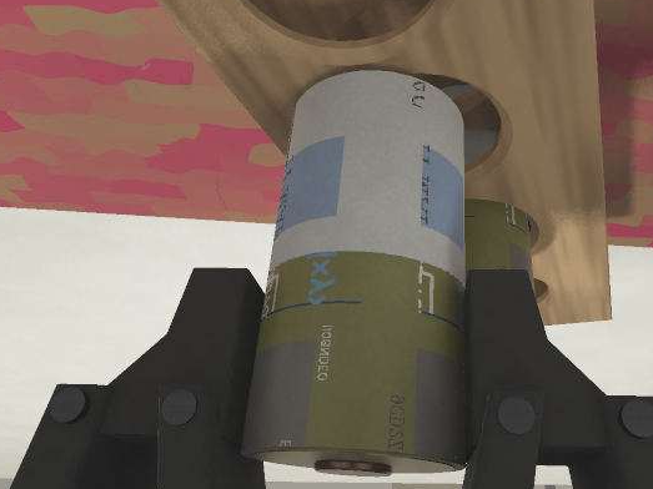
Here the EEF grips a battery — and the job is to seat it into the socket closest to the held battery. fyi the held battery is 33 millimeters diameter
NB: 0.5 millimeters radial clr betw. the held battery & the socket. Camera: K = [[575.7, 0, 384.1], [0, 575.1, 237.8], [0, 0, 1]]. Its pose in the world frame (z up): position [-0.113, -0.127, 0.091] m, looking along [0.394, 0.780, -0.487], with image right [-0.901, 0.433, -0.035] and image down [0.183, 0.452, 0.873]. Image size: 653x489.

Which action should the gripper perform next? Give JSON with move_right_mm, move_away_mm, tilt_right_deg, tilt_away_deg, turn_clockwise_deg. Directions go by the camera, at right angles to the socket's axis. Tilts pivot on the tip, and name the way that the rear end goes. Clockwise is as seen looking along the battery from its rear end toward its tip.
{"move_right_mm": 7.8, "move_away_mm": 5.1, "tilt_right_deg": 1, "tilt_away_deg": -3, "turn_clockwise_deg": 0}
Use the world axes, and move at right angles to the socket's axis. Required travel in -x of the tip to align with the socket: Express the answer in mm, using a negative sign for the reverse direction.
4.8
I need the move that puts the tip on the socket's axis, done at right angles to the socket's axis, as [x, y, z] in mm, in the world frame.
[-4.8, 7.9, 0.0]
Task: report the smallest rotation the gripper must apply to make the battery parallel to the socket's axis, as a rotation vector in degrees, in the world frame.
[2, -2, 0]
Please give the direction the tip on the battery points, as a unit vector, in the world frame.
[-0.04, -0.04, -1.00]
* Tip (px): (378, 128)
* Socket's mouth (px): (417, 142)
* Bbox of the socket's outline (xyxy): [333, 81, 502, 189]
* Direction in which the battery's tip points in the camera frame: [0.05, -0.90, 0.44]
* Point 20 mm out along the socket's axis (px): (416, 227)
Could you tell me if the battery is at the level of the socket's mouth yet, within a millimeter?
Yes
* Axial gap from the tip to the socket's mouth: 1.0 mm
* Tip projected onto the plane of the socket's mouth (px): (378, 124)
